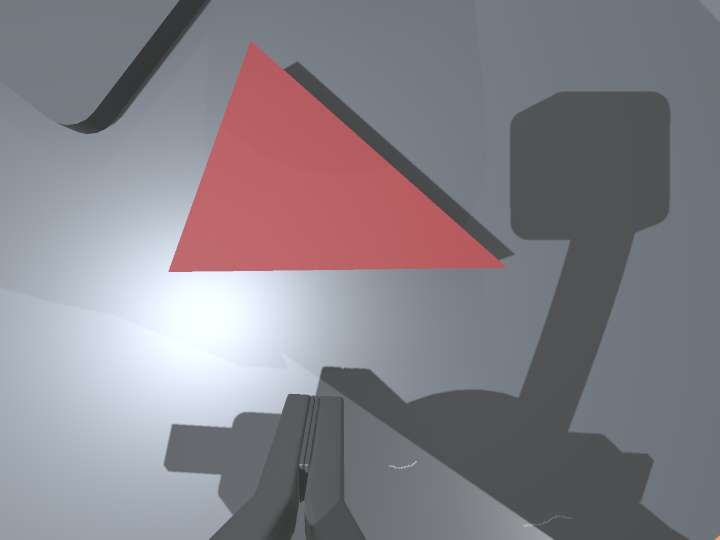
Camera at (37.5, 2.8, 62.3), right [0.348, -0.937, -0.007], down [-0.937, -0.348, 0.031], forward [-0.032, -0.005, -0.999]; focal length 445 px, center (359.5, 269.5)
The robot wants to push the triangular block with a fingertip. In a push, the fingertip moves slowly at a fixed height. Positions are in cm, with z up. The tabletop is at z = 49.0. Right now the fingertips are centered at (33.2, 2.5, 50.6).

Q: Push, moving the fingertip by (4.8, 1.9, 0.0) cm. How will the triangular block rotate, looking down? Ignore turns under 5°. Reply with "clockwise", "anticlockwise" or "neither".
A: neither
